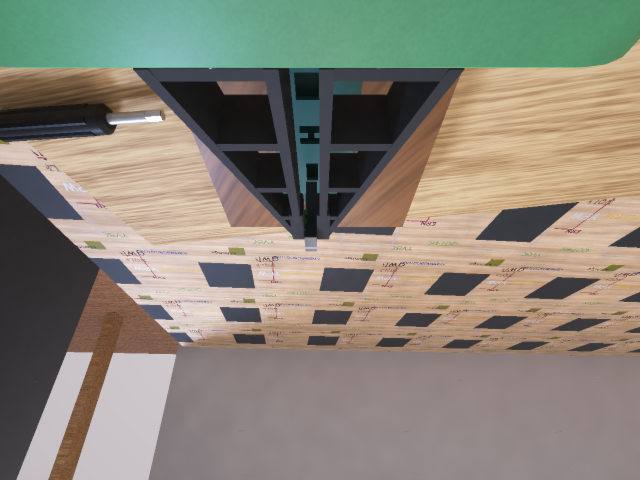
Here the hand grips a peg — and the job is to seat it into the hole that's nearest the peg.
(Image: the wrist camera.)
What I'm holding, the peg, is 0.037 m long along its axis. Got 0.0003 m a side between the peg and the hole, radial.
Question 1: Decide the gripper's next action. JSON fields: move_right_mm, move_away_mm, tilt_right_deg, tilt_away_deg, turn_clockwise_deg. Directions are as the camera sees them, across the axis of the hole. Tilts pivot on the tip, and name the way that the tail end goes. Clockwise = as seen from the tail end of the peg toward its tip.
{"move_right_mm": 0.0, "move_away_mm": 0.0, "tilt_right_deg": 0, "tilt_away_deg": 0, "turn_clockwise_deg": 0}
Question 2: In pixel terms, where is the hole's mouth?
(312, 172)
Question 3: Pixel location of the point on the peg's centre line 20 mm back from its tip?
(311, 217)
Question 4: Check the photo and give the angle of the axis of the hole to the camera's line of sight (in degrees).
47
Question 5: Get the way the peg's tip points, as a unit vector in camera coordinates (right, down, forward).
[0.00, -0.85, 0.53]
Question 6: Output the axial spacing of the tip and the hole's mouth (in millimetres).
13
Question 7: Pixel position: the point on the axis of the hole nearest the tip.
(311, 189)
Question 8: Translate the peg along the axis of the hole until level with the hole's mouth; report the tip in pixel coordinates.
(312, 172)
